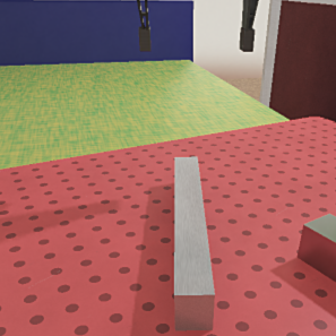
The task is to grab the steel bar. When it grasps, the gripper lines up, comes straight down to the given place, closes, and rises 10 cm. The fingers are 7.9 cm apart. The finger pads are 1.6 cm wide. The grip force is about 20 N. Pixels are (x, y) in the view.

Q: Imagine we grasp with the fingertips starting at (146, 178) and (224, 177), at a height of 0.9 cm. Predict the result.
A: It swings in the fingers, since they grip too far from its center of mass.
